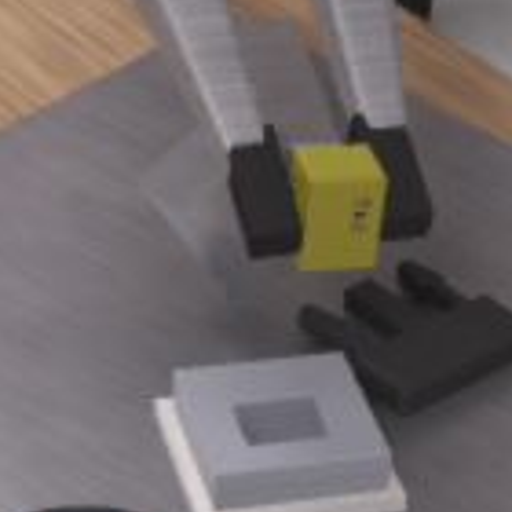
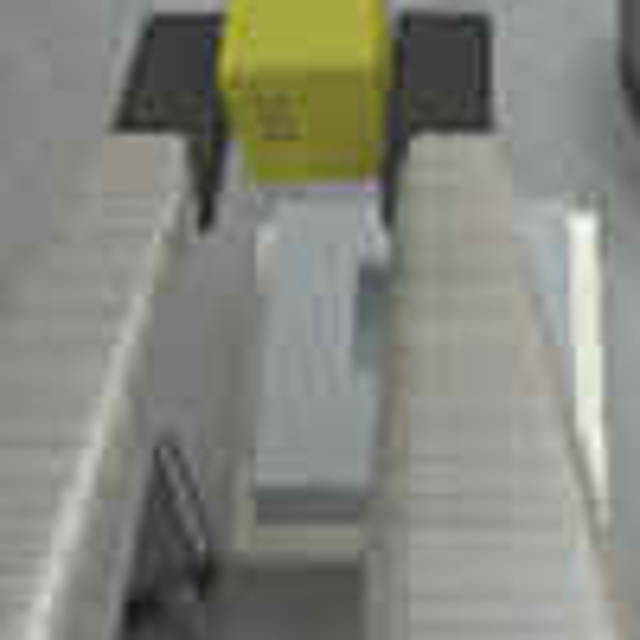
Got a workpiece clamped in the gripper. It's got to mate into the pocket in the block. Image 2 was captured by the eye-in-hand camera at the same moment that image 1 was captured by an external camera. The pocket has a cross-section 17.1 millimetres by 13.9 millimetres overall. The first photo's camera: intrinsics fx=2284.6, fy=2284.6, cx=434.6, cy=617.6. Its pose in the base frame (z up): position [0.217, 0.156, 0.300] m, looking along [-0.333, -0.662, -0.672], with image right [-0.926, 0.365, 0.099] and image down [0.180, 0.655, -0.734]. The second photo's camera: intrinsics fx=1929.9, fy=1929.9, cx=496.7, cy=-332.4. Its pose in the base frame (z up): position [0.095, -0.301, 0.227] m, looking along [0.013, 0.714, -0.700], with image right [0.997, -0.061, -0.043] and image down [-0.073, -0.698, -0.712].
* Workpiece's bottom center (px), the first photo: (328, 254)
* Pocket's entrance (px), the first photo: (281, 418)
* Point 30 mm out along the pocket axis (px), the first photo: (289, 296)
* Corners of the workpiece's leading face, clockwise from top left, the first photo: (288, 241), (353, 238), (368, 267), (302, 271)
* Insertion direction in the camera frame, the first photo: [-0.10, 0.73, 0.67]
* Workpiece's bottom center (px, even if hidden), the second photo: (329, 136)
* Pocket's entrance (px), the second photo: (424, 314)
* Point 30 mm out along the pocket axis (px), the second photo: (404, 180)
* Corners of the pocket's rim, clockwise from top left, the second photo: (355, 261), (496, 258), (496, 369), (348, 372)
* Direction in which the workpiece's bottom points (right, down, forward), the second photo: [0.09, 0.72, 0.69]
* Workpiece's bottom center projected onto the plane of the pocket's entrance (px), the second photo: (363, 315)
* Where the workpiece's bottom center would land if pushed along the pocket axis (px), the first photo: (315, 414)
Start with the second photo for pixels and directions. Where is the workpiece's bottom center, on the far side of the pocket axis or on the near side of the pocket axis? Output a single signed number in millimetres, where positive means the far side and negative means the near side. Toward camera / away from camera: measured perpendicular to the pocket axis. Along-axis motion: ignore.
+1
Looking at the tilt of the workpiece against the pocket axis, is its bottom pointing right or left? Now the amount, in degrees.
Right, 2°
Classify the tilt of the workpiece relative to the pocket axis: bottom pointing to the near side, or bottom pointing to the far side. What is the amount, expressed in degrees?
Near side, 1°
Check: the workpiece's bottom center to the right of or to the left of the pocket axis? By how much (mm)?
Left, 7 mm
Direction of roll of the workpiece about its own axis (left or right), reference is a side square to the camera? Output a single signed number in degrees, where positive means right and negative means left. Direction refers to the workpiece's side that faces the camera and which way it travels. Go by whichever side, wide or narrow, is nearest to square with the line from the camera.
-16
